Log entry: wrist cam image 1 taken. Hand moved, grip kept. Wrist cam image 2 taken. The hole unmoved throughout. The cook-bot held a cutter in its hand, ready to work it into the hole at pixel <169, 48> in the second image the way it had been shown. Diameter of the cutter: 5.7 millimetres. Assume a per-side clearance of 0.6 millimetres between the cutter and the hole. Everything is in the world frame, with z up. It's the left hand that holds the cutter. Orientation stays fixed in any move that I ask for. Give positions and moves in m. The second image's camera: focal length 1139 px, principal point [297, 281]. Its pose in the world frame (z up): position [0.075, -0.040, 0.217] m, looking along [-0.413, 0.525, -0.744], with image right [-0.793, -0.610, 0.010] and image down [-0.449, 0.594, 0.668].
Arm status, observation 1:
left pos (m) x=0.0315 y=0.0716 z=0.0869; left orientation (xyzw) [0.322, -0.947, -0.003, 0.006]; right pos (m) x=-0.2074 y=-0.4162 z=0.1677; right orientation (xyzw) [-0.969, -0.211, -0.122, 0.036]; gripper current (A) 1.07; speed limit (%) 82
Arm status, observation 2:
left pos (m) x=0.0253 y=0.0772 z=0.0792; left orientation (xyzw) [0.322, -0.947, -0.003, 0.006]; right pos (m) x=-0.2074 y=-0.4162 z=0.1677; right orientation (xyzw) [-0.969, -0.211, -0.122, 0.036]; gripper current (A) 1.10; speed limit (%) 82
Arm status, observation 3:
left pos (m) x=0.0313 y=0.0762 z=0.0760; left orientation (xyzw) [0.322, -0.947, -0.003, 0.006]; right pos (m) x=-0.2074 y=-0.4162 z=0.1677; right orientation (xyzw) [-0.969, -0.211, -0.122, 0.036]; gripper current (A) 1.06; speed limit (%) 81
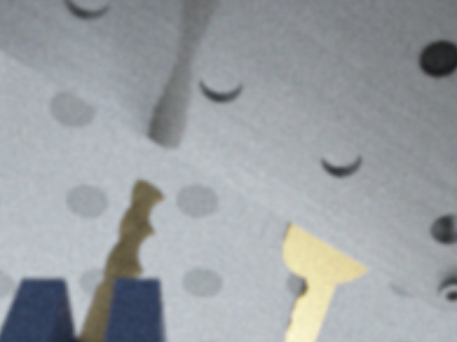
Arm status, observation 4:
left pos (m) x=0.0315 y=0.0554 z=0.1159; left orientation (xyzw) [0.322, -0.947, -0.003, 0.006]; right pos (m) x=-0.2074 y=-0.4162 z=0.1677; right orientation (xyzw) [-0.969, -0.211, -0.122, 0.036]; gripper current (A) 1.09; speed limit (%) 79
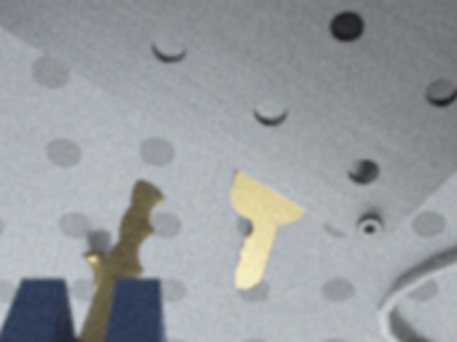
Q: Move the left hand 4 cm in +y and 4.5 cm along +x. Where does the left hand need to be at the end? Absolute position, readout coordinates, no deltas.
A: x=0.0765 y=0.0954 z=0.1159

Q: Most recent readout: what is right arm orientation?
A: [-0.969, -0.211, -0.122, 0.036]

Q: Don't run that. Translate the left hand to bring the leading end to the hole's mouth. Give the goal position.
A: x=0.0321 y=0.0545 z=0.0718
